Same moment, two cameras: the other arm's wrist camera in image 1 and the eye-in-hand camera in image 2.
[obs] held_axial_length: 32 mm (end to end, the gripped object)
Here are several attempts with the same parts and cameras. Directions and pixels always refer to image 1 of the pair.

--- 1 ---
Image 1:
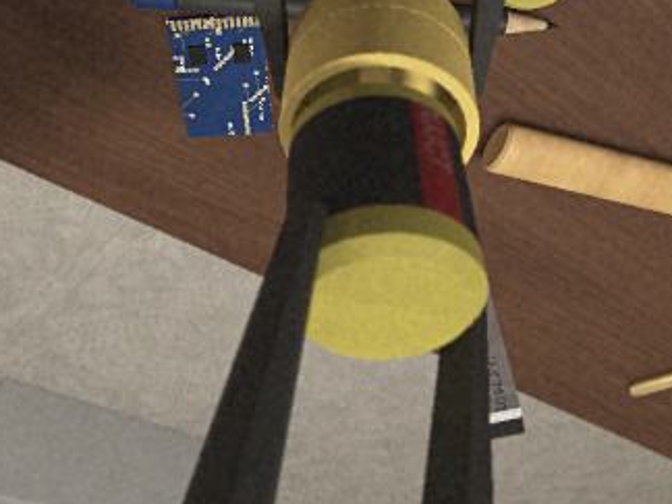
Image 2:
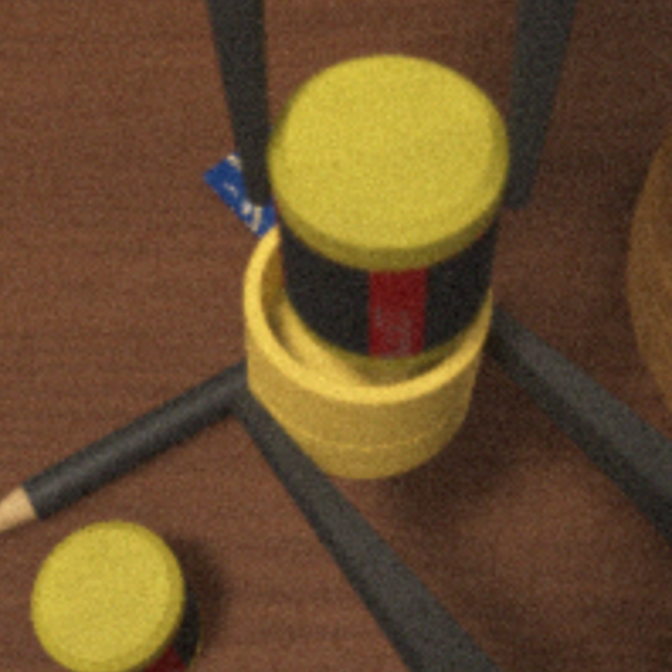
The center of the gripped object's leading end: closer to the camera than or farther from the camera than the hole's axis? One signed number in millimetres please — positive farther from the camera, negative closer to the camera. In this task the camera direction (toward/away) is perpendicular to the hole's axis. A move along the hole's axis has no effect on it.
-2.3

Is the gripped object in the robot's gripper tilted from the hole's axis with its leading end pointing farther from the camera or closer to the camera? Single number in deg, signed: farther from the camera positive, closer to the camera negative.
-1

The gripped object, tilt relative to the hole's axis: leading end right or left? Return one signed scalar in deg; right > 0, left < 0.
-4

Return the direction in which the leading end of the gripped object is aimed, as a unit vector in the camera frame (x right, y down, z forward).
[-0.04, -0.64, 0.77]

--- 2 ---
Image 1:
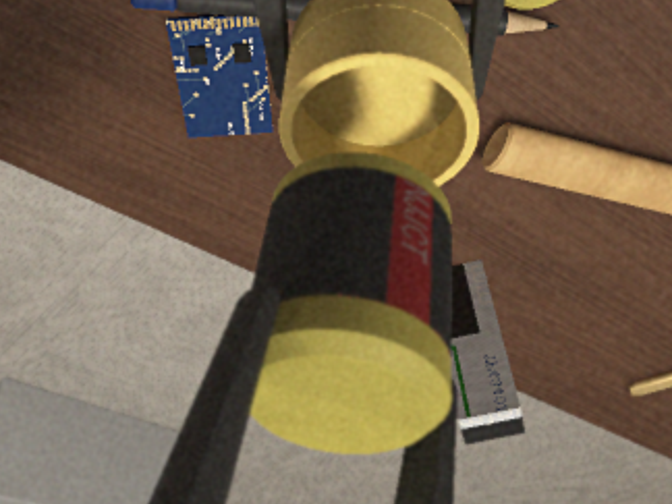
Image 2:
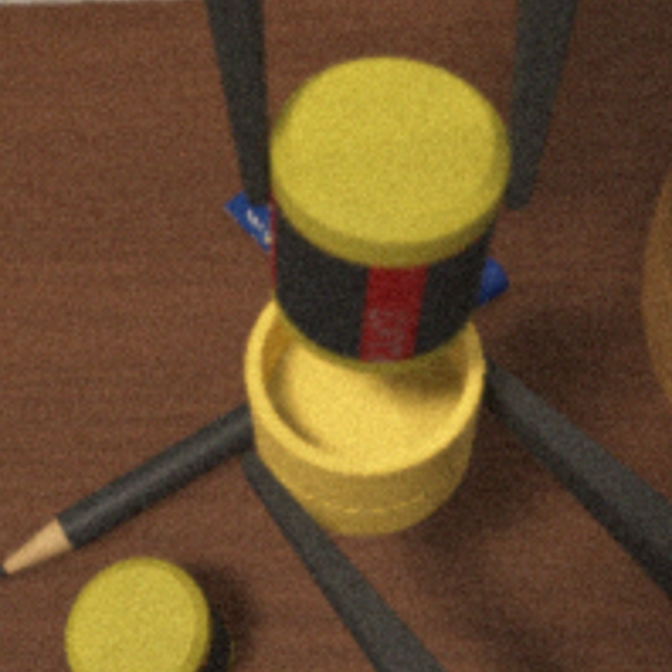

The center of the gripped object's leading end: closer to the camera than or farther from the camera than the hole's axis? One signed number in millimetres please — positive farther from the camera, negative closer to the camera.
1.0

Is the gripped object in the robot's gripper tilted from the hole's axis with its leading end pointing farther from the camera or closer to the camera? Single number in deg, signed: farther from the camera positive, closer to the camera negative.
0

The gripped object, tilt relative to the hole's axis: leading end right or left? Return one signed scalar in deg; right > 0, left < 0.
4

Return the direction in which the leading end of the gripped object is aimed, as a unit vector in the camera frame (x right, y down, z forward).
[0.09, -0.63, 0.77]

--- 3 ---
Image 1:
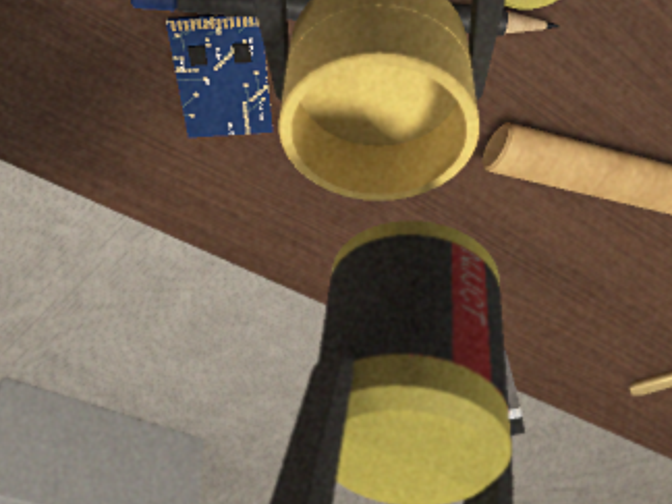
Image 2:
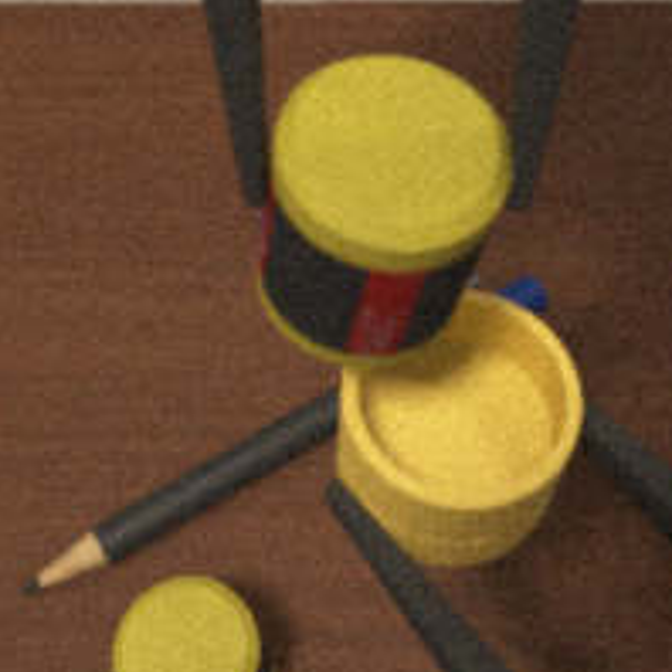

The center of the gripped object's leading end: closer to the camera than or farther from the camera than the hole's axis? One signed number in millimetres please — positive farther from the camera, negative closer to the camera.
16.6

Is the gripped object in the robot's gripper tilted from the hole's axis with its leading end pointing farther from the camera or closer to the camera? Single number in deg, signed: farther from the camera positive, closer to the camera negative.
4

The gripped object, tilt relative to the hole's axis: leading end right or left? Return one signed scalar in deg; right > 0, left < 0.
4

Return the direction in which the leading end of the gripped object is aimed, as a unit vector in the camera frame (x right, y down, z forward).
[0.09, -0.57, 0.82]

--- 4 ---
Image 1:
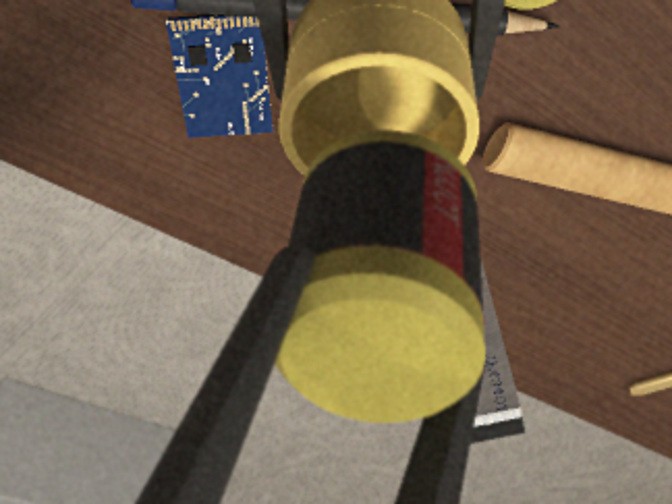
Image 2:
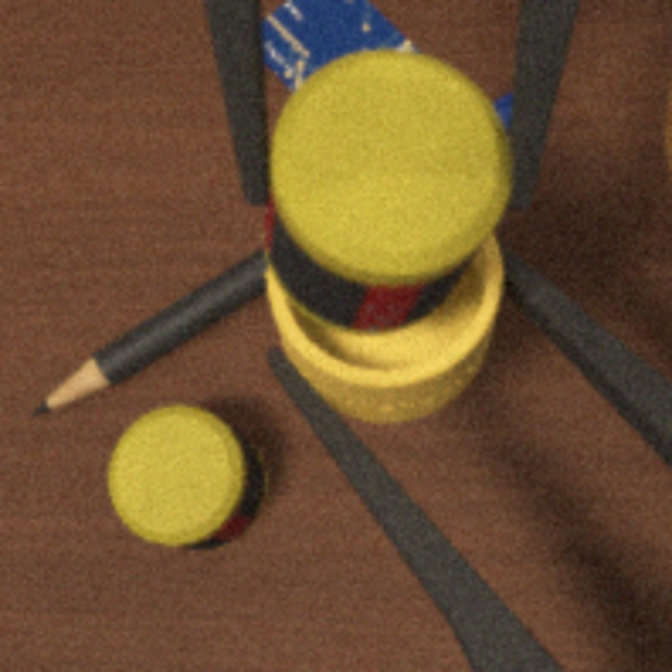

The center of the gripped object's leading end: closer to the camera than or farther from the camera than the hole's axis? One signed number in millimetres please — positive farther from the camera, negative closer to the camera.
1.9

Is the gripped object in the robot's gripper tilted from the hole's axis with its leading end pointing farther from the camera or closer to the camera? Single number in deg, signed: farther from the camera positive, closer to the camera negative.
7

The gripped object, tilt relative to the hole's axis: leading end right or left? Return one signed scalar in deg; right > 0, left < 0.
4

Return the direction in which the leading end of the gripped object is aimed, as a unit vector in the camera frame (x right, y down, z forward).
[0.09, -0.53, 0.84]

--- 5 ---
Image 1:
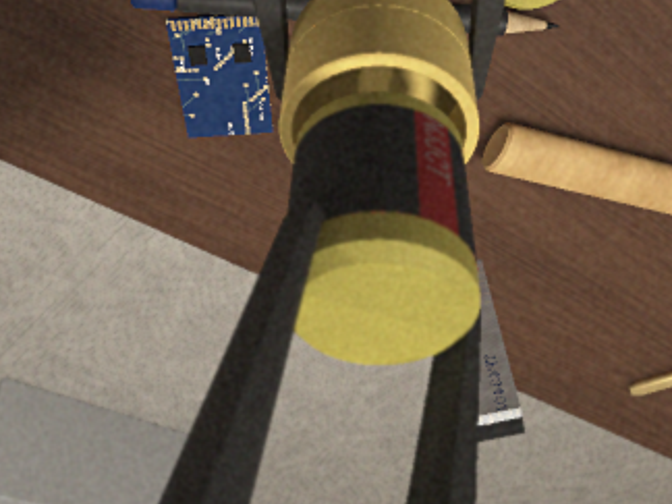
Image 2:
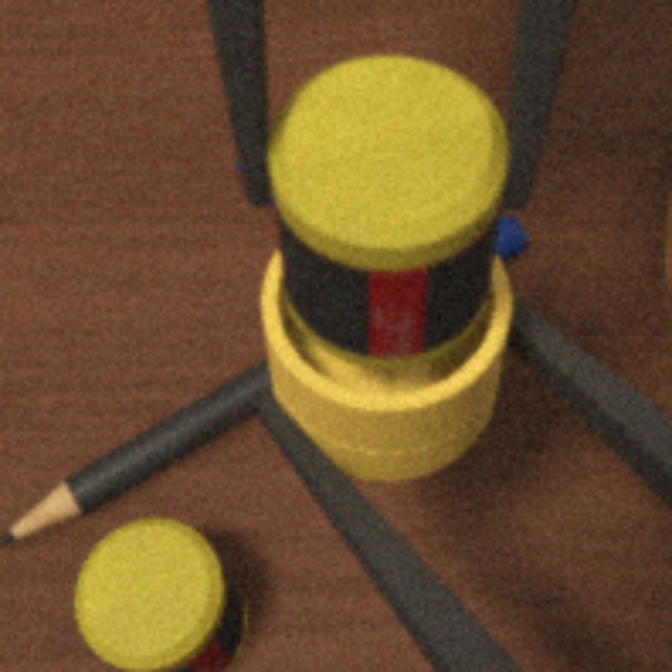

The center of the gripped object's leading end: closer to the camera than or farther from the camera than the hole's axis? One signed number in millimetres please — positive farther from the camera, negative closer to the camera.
0.0

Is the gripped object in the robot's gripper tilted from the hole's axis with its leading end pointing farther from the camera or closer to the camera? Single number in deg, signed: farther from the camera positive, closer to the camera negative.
0

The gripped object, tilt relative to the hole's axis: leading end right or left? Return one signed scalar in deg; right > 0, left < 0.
0

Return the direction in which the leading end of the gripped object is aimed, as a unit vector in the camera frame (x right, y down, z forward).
[0.02, -0.63, 0.77]
